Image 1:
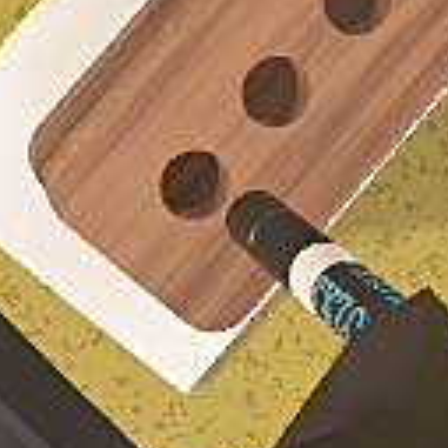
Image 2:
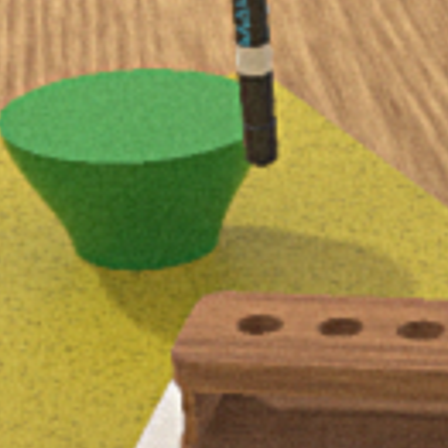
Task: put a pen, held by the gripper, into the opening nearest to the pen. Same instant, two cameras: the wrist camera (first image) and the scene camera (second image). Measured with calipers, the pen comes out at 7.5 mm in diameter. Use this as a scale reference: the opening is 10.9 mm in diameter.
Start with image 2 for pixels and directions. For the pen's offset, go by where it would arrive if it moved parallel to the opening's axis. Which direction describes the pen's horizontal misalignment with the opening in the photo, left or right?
Right
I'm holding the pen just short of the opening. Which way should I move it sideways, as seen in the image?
Left.
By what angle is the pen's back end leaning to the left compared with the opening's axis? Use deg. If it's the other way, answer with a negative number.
+1
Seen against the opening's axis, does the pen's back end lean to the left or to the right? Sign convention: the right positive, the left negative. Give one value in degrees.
-1
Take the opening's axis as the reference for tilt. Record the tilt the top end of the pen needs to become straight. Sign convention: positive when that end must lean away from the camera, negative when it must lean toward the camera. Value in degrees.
6°
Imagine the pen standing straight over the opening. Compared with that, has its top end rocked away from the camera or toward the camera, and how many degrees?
Toward the camera, 6 degrees.
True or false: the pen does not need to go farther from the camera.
True
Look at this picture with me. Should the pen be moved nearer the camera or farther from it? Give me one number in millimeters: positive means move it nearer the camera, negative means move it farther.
+3.0 mm
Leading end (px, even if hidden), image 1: (252, 216)
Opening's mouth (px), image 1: (195, 185)
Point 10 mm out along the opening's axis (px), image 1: (210, 200)
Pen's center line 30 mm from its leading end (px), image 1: (347, 296)
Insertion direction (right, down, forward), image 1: [-0.32, -0.15, 0.94]
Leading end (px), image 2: (262, 161)
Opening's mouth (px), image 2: (259, 324)
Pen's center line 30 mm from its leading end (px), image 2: (252, 36)
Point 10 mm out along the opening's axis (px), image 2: (256, 283)
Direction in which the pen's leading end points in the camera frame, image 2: [-0.02, 0.82, 0.58]
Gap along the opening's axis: 37.9 mm
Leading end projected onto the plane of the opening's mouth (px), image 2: (273, 318)
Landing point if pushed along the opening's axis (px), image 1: (188, 157)
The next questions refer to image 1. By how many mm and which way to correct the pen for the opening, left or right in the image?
1.0 mm right
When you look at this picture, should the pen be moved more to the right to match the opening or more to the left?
right
